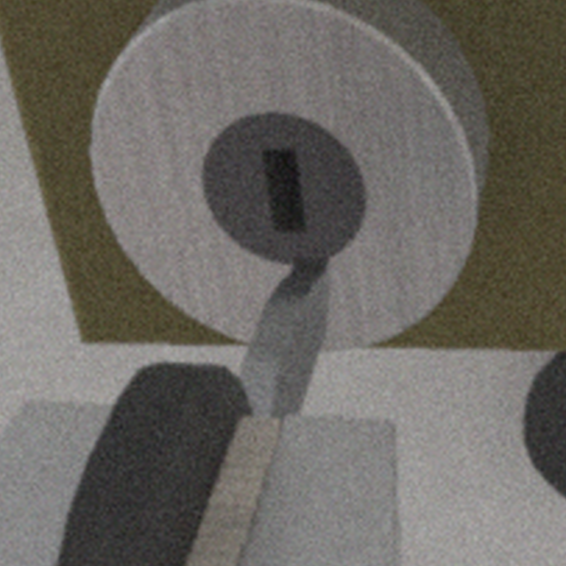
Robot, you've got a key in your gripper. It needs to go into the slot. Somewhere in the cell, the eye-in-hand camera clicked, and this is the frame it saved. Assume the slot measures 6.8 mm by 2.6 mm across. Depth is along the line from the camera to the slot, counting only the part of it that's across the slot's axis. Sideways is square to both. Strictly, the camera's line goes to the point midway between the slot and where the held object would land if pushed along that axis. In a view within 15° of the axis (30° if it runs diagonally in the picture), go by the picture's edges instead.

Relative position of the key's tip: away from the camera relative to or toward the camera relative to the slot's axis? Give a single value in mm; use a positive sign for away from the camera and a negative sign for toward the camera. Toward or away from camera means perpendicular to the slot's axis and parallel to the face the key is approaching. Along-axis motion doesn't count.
1
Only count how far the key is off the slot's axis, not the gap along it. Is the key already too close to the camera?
No
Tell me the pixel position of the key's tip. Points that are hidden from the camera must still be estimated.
(314, 269)
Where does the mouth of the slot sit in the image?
(284, 191)
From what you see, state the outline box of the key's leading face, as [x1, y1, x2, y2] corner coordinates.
[296, 256, 331, 282]
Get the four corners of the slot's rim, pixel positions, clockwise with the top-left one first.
(261, 148), (295, 149), (307, 232), (274, 231)
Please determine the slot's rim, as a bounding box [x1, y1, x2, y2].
[261, 148, 307, 232]
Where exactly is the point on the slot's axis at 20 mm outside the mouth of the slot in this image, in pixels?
(227, 328)
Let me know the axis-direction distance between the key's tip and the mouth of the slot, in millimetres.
7 mm
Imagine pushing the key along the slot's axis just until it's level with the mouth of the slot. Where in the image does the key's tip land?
(330, 225)
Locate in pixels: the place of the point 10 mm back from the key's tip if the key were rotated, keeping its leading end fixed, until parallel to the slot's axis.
(288, 341)
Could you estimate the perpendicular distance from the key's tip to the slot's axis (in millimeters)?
4 mm
